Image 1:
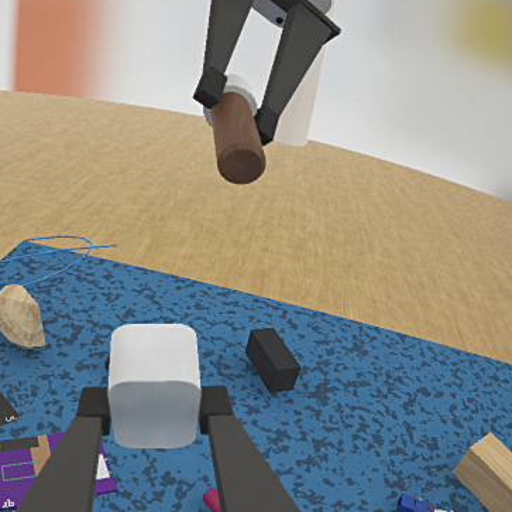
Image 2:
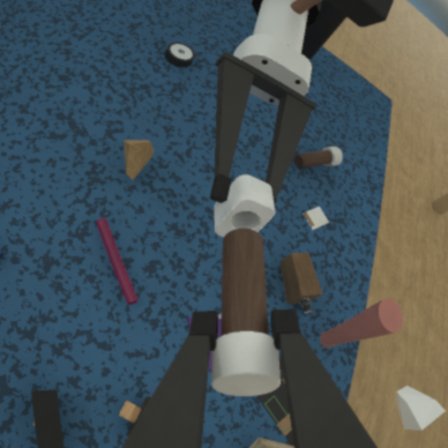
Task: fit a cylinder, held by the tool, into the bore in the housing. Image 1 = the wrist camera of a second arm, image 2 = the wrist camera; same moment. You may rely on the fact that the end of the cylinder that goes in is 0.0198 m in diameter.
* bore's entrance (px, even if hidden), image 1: (154, 360)
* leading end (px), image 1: (242, 166)
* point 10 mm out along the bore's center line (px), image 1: (153, 338)
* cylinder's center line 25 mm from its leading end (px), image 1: (236, 138)
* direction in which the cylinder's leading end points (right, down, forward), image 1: [-0.02, 0.74, -0.68]
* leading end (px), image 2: (242, 238)
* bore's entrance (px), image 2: (245, 221)
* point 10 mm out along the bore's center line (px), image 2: (246, 232)
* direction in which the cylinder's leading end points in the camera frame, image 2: [-0.03, -0.80, 0.60]
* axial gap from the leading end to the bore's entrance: 6.13 cm
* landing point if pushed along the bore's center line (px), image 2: (236, 159)
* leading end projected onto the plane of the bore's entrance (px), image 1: (270, 268)
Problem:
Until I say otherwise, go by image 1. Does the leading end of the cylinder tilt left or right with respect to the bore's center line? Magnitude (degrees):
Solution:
2.7° left
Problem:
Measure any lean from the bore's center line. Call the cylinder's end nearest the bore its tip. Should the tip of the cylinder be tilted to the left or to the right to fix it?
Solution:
The tip should be tilted to the right.
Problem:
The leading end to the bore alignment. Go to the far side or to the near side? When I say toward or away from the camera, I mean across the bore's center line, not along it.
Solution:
far side
